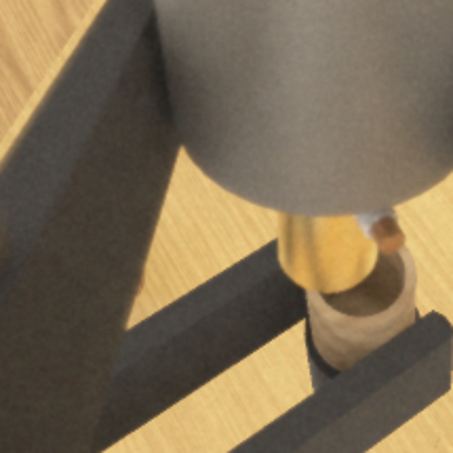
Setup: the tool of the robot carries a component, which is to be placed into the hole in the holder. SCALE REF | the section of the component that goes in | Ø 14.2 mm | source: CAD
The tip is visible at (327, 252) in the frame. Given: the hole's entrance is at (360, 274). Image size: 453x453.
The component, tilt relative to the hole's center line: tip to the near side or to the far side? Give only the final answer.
Near side
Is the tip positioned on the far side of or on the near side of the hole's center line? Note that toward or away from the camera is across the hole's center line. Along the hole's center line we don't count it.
Near side
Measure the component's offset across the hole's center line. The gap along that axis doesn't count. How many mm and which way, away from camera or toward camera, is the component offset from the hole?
7.4 mm toward the camera.
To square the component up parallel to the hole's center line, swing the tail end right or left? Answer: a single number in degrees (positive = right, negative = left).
-3
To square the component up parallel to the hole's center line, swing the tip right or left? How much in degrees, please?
Right, 3°
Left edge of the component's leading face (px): (281, 254)
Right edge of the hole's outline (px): (405, 270)
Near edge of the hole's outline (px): (364, 316)
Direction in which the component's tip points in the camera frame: [-0.01, 0.77, 0.64]
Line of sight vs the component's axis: 37°
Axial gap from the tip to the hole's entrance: 21.0 mm
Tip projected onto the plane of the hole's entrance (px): (334, 317)
